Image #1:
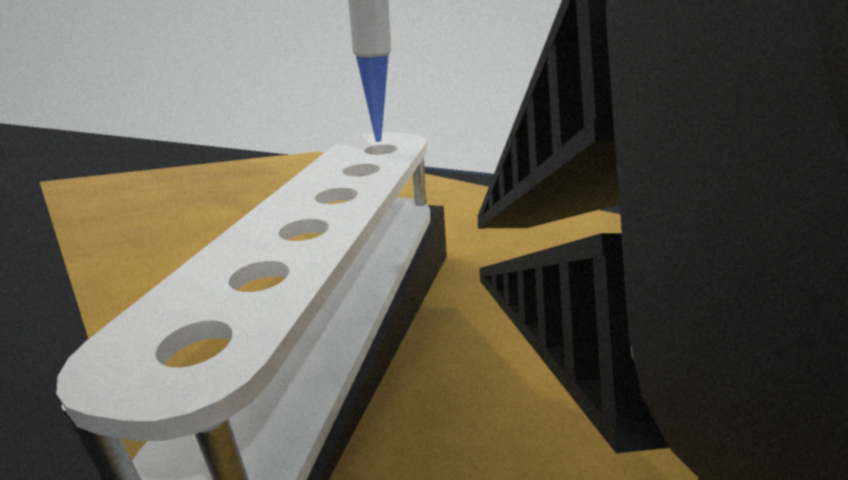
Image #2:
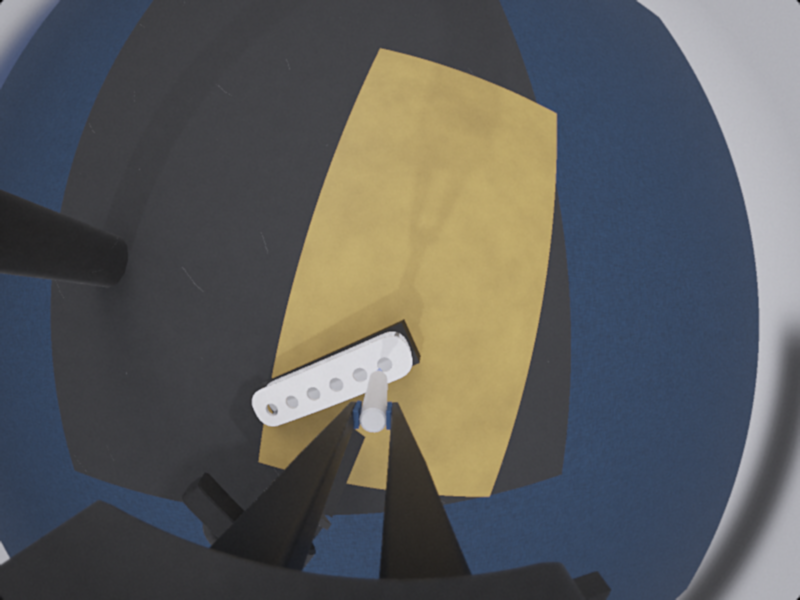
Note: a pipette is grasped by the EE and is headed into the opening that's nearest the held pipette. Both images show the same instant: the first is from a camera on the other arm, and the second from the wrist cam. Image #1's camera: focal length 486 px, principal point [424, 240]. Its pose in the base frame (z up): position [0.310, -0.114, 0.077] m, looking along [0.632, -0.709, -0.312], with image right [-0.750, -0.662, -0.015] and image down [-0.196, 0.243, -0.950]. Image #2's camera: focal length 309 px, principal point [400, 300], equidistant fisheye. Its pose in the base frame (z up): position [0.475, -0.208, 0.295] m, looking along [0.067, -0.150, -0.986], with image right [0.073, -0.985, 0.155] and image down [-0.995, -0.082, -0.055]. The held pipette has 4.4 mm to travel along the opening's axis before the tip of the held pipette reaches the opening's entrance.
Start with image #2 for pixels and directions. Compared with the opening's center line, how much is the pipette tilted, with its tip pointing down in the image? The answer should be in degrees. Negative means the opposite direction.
0
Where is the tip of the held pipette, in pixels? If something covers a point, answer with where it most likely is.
[379, 369]
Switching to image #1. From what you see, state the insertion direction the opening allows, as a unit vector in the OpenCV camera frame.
[0.05, 0.88, 0.47]
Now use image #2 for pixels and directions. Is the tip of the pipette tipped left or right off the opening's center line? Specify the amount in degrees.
Left, 2°
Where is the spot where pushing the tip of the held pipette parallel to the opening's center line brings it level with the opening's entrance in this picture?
[379, 368]
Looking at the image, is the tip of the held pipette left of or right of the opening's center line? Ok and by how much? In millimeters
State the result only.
Left, 3.8 mm
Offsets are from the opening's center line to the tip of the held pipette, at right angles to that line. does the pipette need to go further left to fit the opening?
no
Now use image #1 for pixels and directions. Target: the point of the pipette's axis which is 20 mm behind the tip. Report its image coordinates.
[374, 81]
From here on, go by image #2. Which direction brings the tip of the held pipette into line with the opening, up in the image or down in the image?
Up
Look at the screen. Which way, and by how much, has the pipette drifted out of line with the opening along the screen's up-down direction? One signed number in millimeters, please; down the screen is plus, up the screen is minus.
+2.7 mm
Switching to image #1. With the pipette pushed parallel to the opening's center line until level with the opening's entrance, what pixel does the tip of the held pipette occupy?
[379, 153]
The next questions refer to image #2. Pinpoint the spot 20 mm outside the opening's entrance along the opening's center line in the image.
[383, 370]
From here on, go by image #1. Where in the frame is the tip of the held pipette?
[378, 141]
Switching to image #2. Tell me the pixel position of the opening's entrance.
[384, 364]
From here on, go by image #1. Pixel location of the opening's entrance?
[380, 149]
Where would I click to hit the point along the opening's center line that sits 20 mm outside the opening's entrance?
[375, 92]
